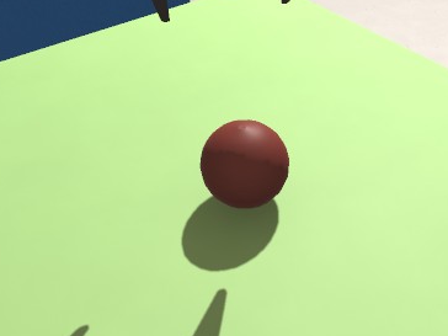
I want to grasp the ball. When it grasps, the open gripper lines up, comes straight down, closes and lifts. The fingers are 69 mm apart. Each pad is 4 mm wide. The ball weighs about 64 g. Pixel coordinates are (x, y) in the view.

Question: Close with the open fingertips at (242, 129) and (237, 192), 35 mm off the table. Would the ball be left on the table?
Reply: No.
